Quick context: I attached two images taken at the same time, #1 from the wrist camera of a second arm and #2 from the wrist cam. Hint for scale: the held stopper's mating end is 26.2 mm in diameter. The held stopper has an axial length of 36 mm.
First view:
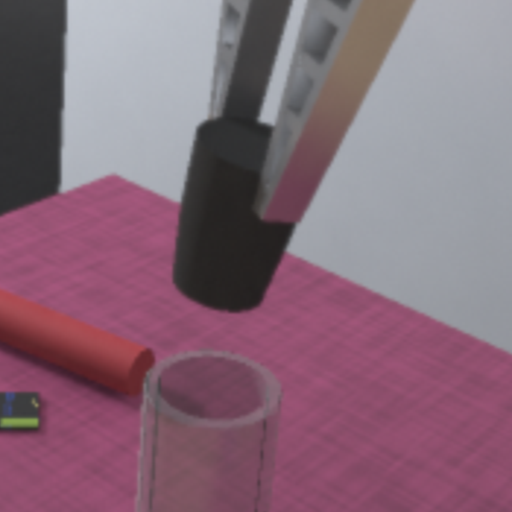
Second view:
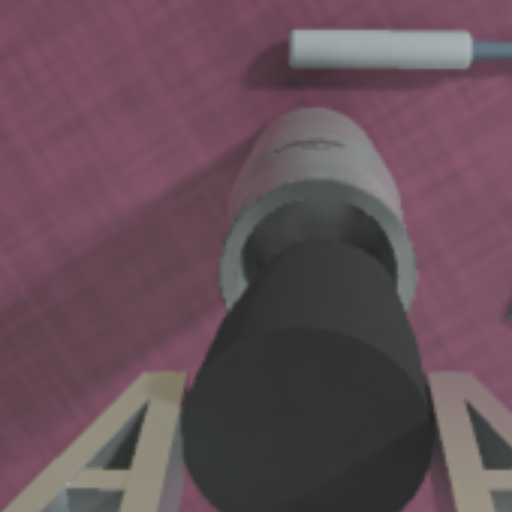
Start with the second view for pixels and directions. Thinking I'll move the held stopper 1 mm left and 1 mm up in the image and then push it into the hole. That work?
Not yet. That move goes the wrong way. Tilt the held stopper's rear end 4° right and 9° up in the image, pivoting on its leading end. Shift the held stopper 1 mm left and 1 mm down in the image. Then slide it straight in.
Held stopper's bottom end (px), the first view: (217, 286)
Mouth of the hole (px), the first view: (213, 386)
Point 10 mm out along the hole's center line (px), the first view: (216, 349)
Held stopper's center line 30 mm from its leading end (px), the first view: (250, 170)
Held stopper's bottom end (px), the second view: (323, 312)
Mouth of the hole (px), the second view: (317, 276)
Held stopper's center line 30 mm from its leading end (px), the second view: (309, 415)
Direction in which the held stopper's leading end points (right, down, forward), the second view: [0.07, -0.28, 0.96]
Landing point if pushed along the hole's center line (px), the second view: (320, 271)
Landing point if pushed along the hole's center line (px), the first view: (209, 385)

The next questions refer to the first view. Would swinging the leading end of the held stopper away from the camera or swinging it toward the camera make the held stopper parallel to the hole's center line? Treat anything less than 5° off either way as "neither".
neither
